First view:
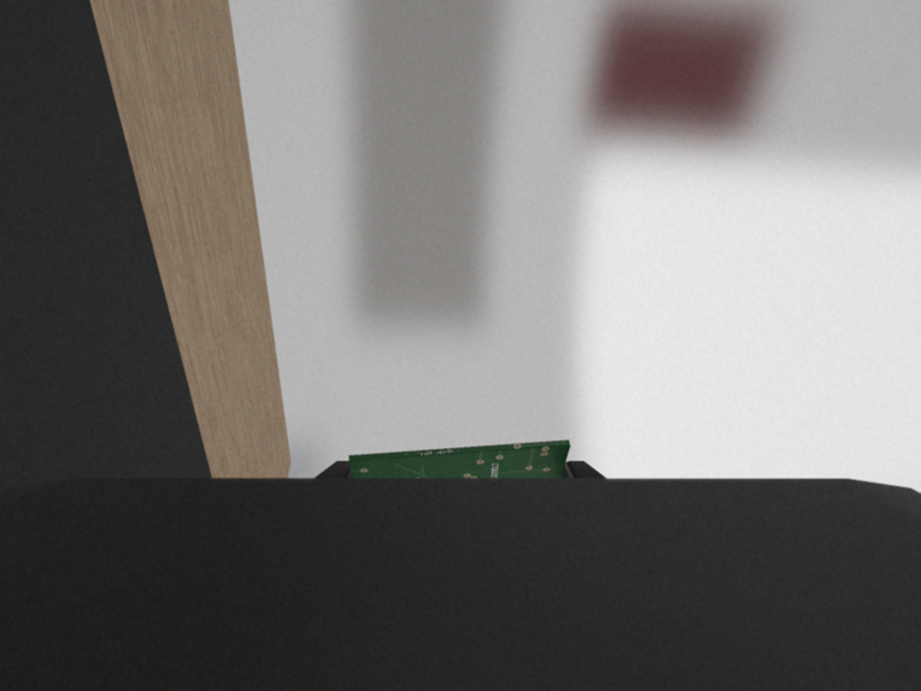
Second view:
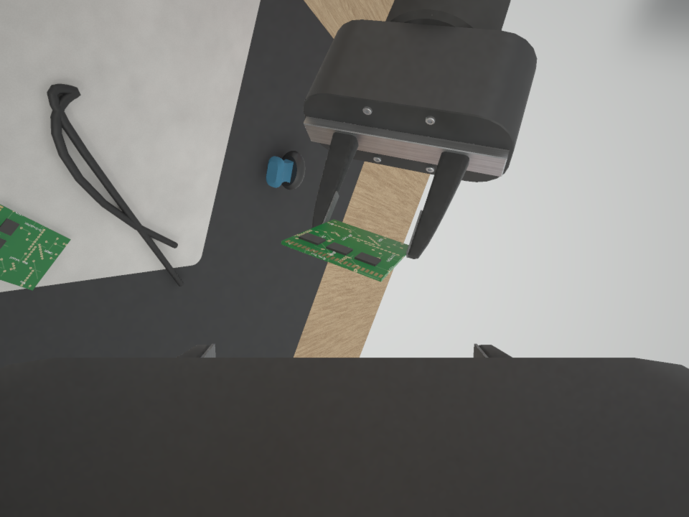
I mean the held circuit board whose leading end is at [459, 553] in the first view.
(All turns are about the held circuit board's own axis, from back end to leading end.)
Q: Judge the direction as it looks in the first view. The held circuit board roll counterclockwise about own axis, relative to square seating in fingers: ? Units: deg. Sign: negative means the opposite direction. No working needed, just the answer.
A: 5
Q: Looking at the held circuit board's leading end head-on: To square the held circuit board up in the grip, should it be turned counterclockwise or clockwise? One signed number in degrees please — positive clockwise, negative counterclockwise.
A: -5
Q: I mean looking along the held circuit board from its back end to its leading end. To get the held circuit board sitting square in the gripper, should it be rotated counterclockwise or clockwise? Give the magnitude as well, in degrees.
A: clockwise, 5 deg
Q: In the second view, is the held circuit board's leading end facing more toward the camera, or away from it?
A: toward
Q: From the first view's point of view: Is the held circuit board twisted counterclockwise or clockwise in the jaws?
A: counterclockwise
